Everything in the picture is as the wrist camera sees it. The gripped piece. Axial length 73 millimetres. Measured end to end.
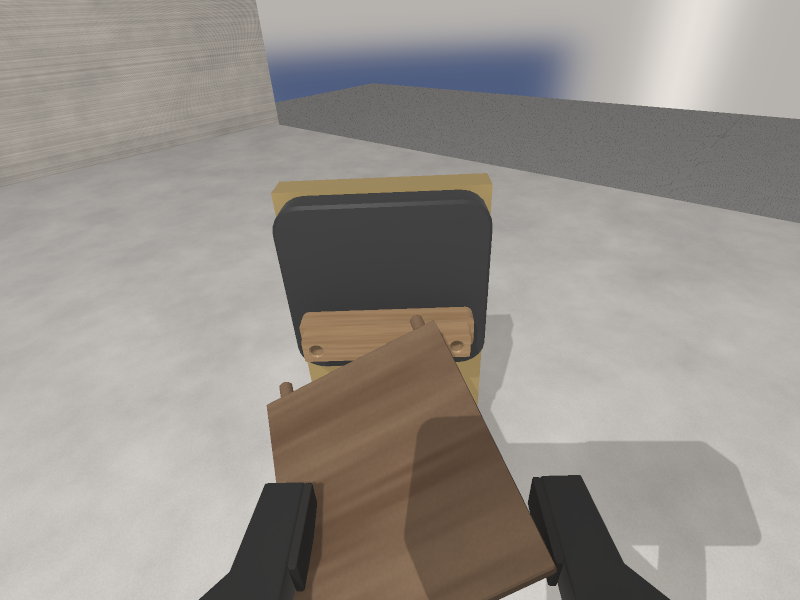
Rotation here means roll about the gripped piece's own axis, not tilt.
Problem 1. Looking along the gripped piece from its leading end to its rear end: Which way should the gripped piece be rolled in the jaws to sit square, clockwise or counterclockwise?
counterclockwise
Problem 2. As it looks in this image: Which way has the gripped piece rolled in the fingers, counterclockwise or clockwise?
counterclockwise
